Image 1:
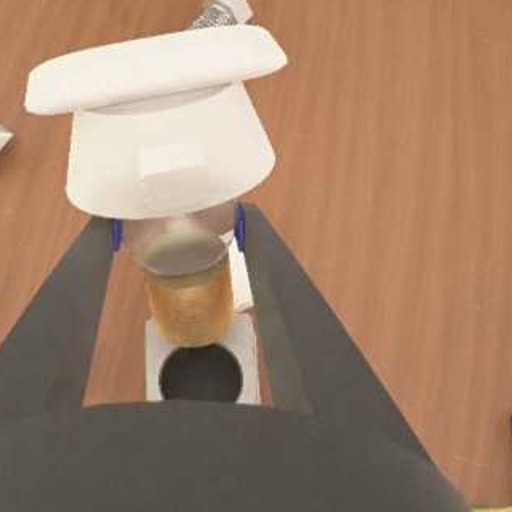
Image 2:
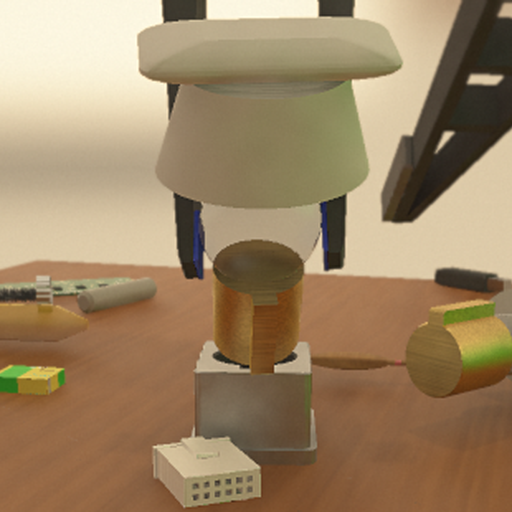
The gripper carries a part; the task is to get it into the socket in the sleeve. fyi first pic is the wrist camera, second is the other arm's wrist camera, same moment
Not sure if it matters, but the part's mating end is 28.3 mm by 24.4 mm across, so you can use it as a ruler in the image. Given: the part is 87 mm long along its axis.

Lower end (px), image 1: (194,317)
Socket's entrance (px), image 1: (200,380)
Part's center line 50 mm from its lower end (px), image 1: (172,182)
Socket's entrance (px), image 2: (254,355)
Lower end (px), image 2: (255,338)
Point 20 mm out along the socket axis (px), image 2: (255,289)
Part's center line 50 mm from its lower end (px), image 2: (262,180)
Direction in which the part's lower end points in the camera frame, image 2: [-0.02, 0.67, 0.74]
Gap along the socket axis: 9.2 mm
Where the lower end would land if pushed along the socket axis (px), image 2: (255,369)
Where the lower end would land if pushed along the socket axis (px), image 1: (196,324)
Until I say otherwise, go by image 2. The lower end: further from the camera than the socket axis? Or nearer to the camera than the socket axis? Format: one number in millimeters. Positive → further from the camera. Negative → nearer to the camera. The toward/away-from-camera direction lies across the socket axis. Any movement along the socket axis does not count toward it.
-17.7
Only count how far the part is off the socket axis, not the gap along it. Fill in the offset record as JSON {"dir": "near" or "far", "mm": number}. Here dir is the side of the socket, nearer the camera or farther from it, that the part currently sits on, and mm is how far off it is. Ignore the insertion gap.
{"dir": "near", "mm": 17.7}
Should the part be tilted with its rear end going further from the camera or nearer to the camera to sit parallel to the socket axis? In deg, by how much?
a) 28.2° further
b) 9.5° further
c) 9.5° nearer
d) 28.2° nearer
a
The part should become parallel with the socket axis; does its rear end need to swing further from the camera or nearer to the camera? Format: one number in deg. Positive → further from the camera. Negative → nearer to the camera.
28.2
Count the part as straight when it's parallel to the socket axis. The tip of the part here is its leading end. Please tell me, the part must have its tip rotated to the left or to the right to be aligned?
To the right.
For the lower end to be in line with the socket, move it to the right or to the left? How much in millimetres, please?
Left, 0.1 mm
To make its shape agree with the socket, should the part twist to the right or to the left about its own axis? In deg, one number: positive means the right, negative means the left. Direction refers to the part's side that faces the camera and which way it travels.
-8.7
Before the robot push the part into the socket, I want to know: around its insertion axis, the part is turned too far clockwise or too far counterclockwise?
Too far counterclockwise
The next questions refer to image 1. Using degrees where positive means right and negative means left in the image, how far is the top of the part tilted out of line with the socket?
-3.3°
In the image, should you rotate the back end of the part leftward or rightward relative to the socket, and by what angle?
Rightward, 3.3°
